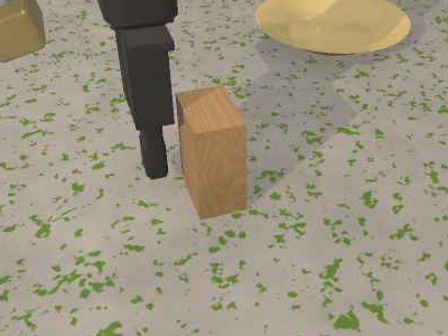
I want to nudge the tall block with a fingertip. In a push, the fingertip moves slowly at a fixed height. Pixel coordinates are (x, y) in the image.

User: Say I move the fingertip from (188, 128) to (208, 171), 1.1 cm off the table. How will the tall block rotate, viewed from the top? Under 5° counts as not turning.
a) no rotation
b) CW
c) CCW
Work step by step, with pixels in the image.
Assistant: In the image, it goes mostly down.
The center of mass is at (211, 152). Projected to the push's height, it's at (212, 179).
The push's line passes through the center of mass.
Pushing down, through the center of mass, slides it with almost no turn.
Answer: a
